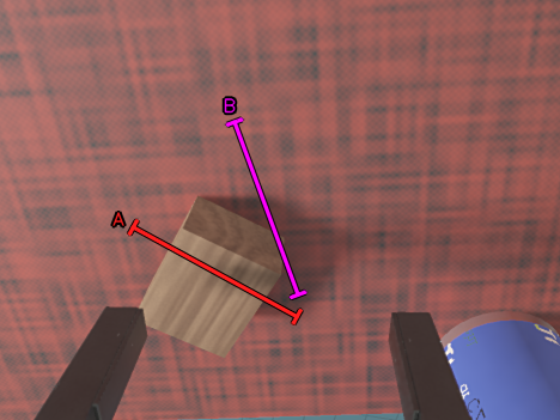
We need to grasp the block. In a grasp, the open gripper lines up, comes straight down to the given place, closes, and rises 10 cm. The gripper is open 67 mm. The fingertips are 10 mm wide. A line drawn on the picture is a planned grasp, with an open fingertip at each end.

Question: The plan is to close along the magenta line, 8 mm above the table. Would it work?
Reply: No
